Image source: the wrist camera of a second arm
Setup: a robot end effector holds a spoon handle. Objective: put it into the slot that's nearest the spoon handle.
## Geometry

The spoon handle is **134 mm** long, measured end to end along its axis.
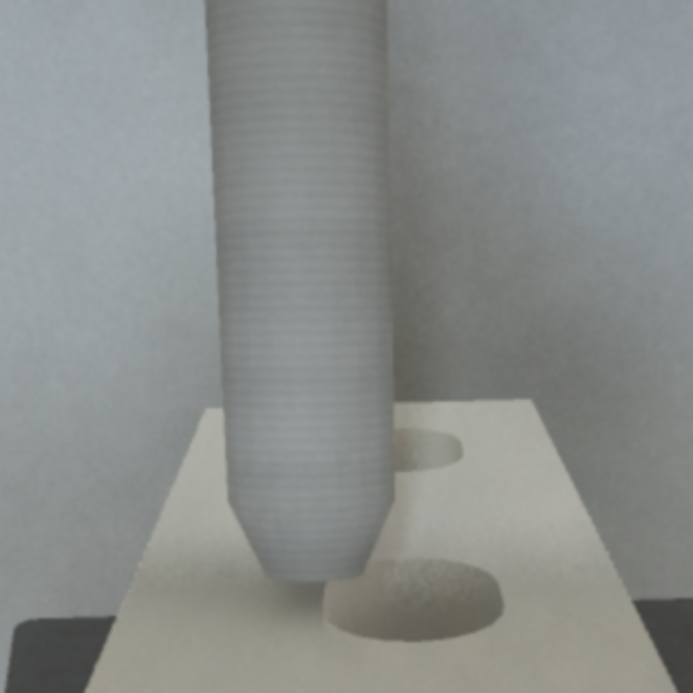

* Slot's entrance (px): (412, 596)
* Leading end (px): (315, 569)
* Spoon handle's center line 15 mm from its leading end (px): (306, 283)
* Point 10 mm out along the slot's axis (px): (409, 418)
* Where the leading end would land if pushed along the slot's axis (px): (316, 602)
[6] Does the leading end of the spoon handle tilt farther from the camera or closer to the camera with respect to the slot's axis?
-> Closer
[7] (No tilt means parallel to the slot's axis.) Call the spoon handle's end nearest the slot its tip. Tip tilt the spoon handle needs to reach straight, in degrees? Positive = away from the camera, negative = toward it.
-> +10°
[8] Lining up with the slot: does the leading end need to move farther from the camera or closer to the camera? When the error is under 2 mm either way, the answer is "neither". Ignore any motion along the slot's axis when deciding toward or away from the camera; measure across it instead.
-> neither
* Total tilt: 10°
